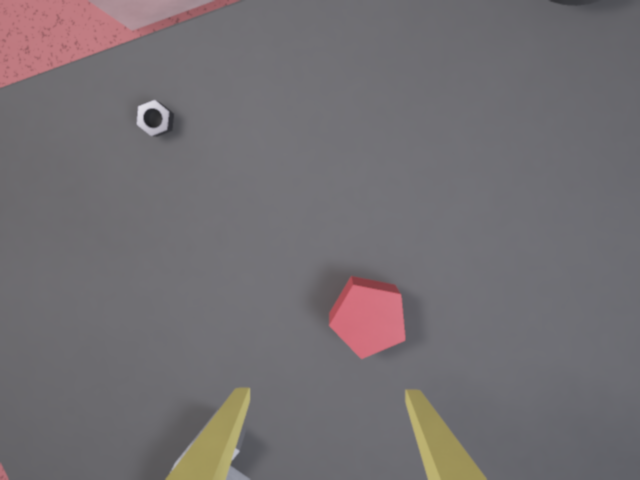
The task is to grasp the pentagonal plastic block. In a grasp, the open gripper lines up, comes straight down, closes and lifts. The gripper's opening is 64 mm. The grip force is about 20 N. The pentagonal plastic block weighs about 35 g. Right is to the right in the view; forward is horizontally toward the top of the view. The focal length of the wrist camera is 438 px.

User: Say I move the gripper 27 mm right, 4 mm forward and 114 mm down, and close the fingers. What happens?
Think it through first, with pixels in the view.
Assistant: Open fingertips: [320, 299] and [416, 300]
Their height above the table: 13 mm
Way in: clear.
The fingers overlap it by 11 mm from their tips.
Width at the pads: 40 mm
Once gripped, the pads press on it about 20° from head-on.
Weight: about 35 g
Center of mass: [368, 315], 11 mm horizontally from the middle of where it's gripped
The pads can hold that.
Answer: It's held firmly, and lifts cleanly.

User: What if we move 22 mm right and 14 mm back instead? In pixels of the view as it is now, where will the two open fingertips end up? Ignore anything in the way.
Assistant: [302, 424] and [457, 426]

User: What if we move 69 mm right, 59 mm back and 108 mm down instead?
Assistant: [382, 393] and [478, 394]

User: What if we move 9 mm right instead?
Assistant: [271, 393] and [427, 395]

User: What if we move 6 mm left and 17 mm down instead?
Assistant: [243, 373] and [385, 374]
